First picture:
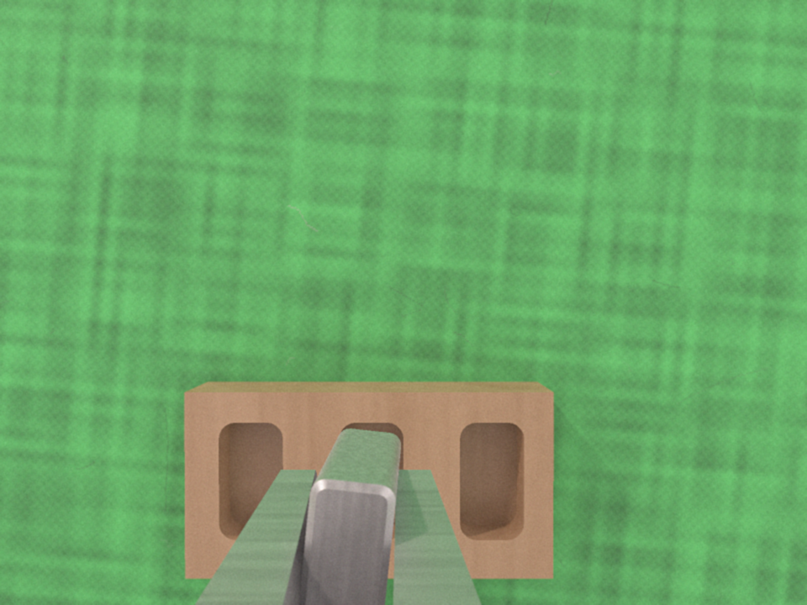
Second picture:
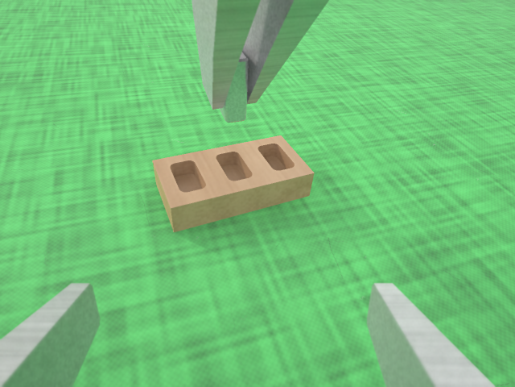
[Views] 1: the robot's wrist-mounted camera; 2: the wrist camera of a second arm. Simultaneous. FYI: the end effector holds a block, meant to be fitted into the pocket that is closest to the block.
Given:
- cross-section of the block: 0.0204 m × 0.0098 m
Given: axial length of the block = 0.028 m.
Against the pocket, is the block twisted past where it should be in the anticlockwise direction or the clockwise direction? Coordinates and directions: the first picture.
clockwise
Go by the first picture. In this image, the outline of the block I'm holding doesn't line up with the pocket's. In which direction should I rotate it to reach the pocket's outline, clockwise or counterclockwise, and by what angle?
Counterclockwise, 6°.
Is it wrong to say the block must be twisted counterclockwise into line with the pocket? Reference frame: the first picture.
No
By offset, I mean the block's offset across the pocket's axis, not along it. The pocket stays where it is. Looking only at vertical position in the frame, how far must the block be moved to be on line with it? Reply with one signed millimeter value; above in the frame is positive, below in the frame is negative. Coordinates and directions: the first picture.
-5.6 mm
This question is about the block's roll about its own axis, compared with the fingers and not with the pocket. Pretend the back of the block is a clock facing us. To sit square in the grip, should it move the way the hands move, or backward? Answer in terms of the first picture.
It should move backward, 6°.
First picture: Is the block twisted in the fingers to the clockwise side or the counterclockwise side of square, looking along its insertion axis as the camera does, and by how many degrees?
the clockwise side, 6 degrees
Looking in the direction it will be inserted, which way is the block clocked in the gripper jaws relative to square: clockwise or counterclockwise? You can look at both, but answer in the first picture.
Clockwise
